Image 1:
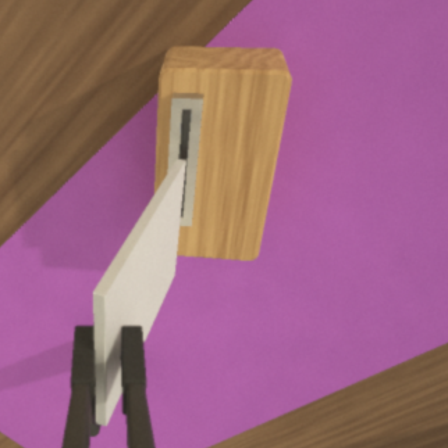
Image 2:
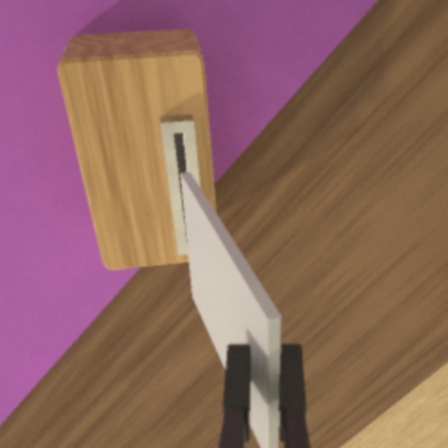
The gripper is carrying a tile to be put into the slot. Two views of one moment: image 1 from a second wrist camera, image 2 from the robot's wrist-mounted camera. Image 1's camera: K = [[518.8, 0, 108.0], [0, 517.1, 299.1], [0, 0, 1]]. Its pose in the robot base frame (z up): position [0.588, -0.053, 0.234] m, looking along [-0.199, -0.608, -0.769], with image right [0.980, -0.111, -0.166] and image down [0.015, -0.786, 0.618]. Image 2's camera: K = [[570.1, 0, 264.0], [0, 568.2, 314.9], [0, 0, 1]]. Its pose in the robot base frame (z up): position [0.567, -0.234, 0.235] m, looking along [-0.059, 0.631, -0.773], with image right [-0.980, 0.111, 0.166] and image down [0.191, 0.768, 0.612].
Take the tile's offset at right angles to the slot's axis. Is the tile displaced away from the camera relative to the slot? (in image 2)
No

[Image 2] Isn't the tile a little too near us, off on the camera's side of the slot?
Yes
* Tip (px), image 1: (175, 221)
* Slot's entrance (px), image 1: (182, 167)
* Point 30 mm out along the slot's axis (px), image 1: (177, 203)
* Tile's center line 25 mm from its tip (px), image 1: (155, 260)
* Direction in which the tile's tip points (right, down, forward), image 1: [0.34, -0.59, 0.73]
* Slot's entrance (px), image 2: (185, 193)
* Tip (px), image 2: (191, 238)
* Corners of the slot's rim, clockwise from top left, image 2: (173, 133), (183, 133), (195, 245), (187, 245)
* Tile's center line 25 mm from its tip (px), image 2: (213, 281)
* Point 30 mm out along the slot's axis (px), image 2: (190, 233)
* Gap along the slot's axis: 0.0378 m
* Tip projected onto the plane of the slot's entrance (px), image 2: (184, 186)
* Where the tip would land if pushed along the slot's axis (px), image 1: (182, 173)
